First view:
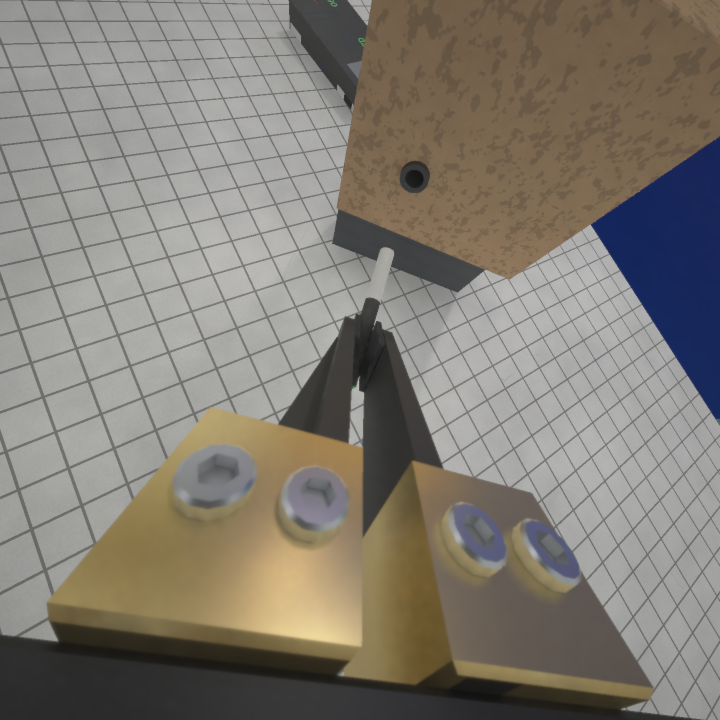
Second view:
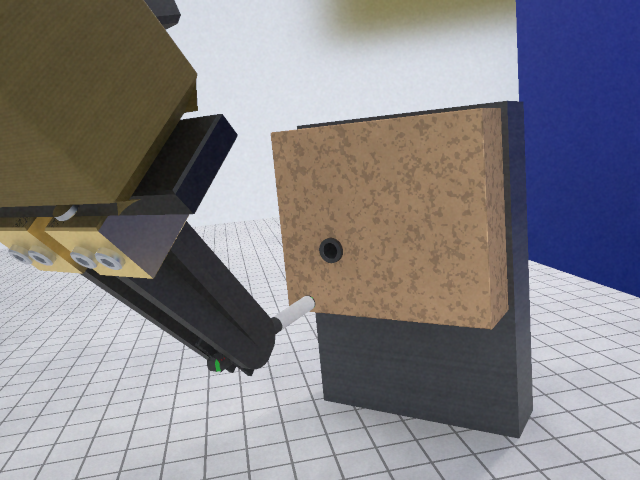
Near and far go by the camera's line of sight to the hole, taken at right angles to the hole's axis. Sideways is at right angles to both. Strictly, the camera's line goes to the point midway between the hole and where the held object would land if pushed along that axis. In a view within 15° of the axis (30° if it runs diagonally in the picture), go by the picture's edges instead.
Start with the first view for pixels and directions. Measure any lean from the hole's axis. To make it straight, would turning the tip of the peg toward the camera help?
No

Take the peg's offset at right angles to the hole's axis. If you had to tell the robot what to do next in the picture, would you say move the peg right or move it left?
I'd say move it right.

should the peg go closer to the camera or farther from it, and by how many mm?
closer to the camera, 14.8 mm
